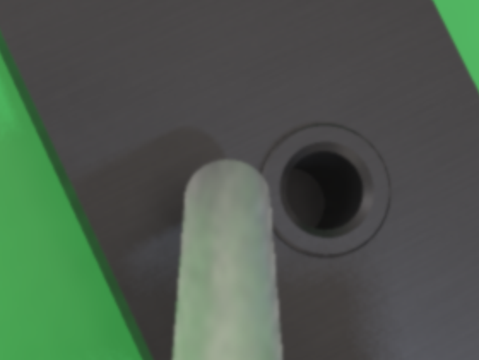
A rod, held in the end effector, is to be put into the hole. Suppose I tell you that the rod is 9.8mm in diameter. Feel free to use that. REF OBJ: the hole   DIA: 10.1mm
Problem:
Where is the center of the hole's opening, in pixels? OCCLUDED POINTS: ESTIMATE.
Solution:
[326, 189]
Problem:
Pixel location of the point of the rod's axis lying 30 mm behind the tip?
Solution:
[227, 340]
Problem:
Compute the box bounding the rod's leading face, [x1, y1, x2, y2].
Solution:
[185, 159, 269, 236]
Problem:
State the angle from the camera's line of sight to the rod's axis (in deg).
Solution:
26°
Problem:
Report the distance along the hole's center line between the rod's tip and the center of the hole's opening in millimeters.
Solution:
Hard to tell when looking along the axis: probably 0 to 17 mm. A side view would settle it.
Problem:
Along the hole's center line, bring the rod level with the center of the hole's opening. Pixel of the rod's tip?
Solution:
[215, 204]
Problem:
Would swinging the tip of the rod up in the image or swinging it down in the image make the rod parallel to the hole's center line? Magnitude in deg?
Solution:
Down, 30°
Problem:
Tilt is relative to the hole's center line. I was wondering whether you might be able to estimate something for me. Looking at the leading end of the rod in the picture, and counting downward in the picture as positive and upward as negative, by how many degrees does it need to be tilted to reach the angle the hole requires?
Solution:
+30°
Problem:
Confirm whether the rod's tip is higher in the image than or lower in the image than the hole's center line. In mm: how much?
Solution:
Lower, 2 mm
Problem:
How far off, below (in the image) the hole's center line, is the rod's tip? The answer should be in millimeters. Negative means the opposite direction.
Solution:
2
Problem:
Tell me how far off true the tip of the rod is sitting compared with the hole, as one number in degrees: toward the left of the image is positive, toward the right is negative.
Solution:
-7°
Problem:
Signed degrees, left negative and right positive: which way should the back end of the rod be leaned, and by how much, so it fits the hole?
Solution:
+7°
